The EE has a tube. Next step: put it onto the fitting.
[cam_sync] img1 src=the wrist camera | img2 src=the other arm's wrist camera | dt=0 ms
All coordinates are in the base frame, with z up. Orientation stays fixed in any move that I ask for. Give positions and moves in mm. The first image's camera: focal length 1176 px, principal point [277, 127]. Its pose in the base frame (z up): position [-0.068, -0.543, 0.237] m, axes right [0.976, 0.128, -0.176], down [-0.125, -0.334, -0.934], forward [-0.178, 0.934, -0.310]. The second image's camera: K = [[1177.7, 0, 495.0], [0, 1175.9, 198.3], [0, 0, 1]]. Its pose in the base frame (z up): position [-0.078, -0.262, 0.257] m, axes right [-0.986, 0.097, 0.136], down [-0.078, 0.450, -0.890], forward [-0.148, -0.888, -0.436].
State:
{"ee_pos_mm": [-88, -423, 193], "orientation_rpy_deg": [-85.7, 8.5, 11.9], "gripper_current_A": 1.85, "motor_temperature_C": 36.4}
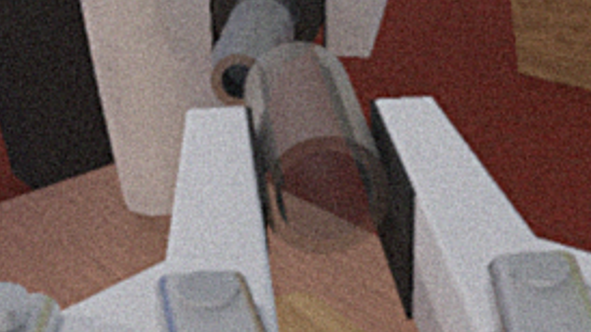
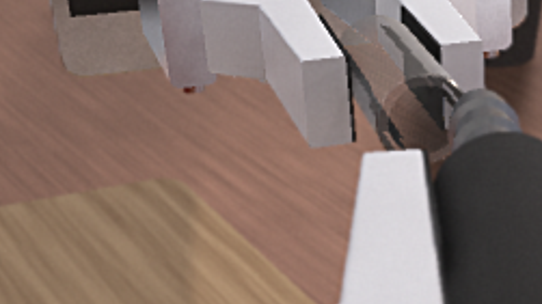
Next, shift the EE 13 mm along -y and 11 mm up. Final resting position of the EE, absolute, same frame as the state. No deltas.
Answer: [-88, -436, 204]
